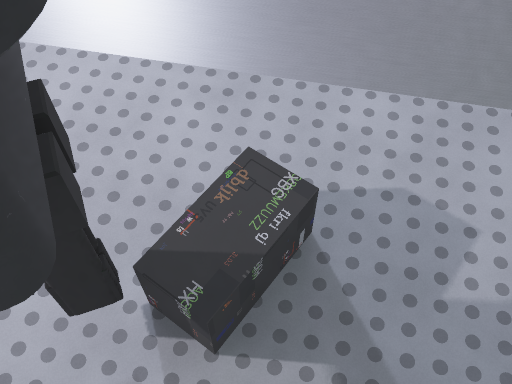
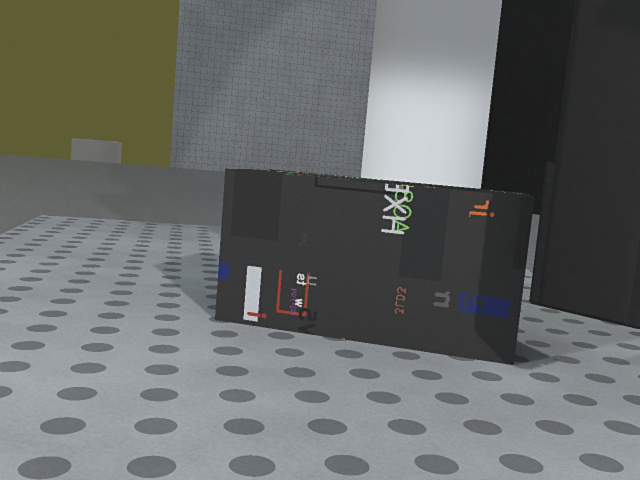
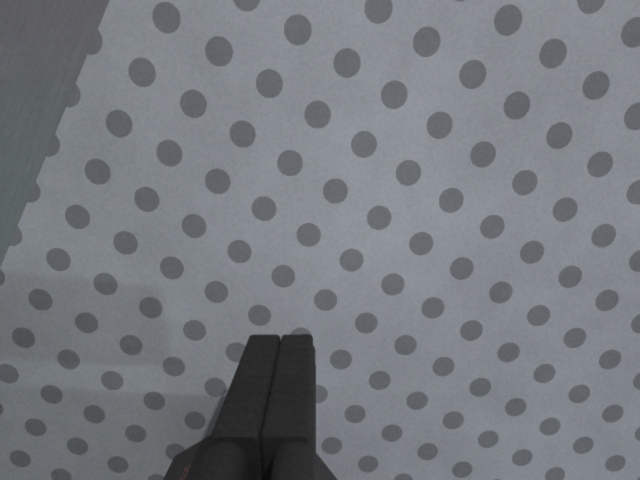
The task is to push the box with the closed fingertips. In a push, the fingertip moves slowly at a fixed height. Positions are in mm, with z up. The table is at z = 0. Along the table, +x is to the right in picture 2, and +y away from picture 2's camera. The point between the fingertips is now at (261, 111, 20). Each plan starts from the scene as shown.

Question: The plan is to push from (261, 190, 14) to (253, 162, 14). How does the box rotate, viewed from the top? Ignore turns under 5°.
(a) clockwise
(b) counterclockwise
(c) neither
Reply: a

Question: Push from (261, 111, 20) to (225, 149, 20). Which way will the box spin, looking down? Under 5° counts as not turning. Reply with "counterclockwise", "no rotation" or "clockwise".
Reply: counterclockwise

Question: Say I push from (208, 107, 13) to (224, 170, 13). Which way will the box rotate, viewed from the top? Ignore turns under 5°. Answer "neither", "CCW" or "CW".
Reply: CCW

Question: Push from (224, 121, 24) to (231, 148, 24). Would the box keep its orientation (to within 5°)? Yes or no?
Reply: No

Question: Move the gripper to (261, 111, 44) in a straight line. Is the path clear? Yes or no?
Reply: Yes

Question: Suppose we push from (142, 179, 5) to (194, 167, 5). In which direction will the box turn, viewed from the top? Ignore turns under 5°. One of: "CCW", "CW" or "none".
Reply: none
